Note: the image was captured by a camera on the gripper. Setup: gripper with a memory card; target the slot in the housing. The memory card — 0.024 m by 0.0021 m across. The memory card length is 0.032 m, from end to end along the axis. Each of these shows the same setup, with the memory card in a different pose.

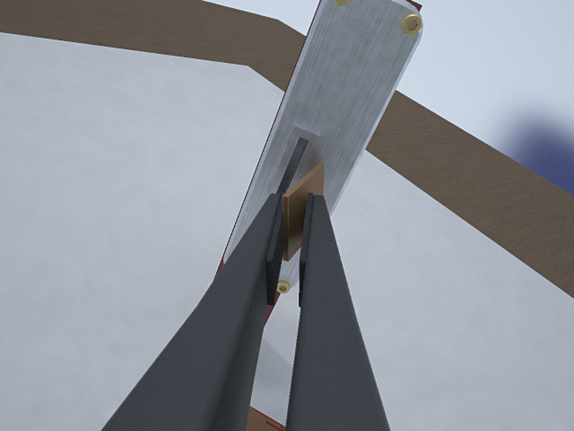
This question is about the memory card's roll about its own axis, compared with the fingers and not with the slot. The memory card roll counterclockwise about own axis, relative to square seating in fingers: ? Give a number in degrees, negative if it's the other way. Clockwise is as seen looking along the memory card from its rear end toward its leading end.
0

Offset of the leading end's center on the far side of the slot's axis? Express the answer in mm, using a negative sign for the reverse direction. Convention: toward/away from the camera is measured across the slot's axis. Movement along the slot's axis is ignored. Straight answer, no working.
7.1

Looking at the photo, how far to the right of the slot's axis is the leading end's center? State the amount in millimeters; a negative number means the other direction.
12.2
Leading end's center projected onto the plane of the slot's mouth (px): [321, 188]
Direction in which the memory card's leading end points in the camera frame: [0.42, -0.41, 0.81]

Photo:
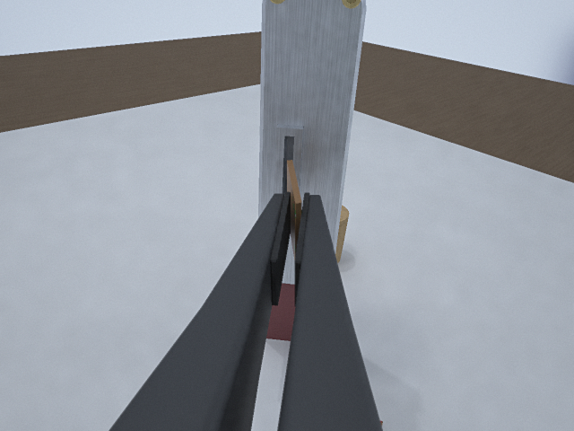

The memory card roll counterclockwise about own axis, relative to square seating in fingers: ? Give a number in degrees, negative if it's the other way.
0

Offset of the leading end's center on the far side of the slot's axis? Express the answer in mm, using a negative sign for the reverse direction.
4.6

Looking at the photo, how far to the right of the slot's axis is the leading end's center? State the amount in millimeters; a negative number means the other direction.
2.5
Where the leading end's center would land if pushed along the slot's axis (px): [291, 178]
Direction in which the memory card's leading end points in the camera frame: [-0.08, -0.52, 0.85]

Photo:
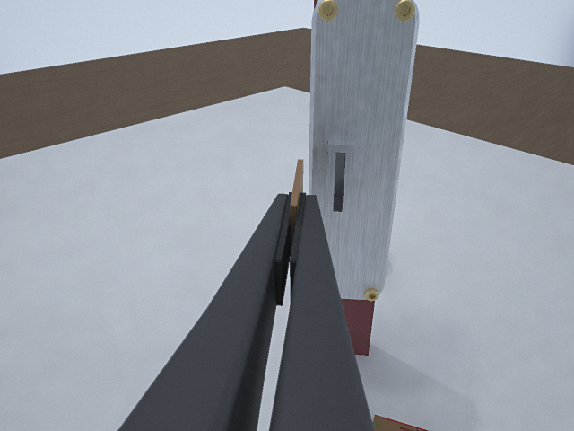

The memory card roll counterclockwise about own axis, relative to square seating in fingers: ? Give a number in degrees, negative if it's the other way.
0

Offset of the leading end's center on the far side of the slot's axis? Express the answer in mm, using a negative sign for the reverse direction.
0.6

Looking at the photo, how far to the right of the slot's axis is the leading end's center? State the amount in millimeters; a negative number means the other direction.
-14.7
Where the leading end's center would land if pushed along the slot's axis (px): [301, 181]
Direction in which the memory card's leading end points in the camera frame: [0.10, -0.55, 0.83]

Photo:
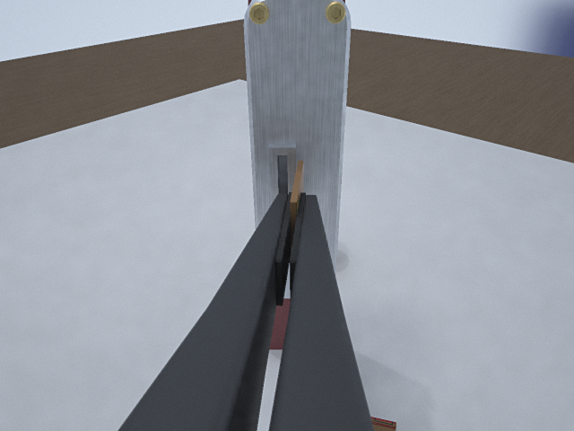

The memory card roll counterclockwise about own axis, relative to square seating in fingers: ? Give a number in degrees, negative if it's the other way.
0

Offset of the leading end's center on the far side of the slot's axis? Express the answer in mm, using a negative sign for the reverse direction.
0.2

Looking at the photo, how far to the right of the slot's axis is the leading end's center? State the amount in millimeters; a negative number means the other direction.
6.9
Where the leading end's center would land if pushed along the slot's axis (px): [300, 186]
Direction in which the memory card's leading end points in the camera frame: [0.10, -0.51, 0.86]
